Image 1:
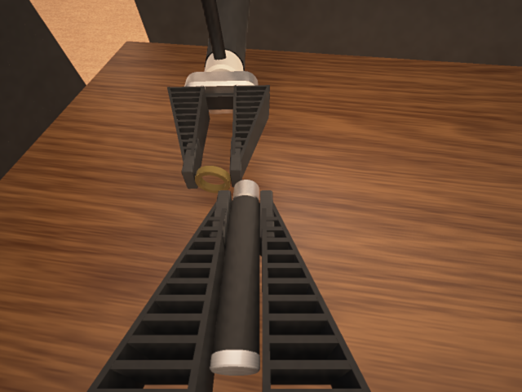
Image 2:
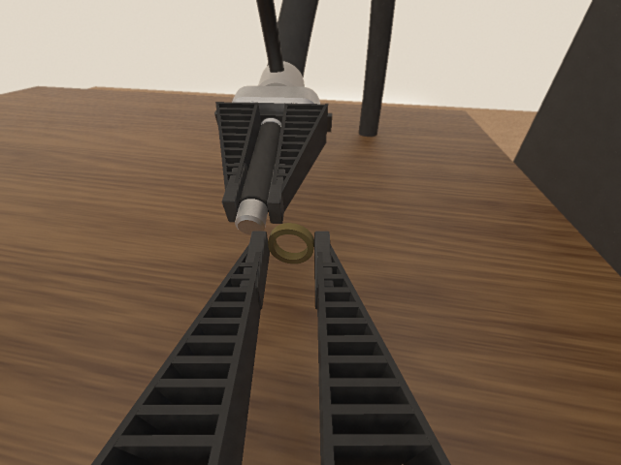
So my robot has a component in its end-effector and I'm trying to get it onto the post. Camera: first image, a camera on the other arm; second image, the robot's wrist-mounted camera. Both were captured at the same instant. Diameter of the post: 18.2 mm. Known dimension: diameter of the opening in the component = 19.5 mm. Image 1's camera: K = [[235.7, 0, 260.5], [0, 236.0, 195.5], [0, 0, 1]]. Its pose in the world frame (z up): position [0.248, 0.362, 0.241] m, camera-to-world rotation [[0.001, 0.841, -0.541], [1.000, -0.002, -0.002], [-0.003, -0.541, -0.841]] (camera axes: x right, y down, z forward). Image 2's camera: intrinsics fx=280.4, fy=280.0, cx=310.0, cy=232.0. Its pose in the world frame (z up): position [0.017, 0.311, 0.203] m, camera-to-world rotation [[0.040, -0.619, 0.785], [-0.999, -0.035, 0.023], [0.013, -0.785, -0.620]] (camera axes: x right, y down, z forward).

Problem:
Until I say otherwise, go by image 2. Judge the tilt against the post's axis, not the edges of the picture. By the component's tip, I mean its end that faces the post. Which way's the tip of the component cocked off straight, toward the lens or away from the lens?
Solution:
Away
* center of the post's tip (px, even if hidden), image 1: (246, 187)
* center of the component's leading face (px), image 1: (212, 183)
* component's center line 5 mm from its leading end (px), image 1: (213, 178)
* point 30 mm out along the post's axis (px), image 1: (248, 162)
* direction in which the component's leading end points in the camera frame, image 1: [-0.08, 0.83, -0.55]
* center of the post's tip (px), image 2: (249, 227)
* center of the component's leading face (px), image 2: (292, 240)
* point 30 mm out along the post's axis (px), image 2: (239, 270)
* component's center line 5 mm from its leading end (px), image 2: (290, 246)
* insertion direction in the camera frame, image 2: [0.04, -0.78, 0.62]
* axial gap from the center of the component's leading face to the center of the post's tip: 7.1 mm
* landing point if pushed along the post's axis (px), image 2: (293, 231)
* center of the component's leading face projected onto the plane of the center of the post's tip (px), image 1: (211, 189)
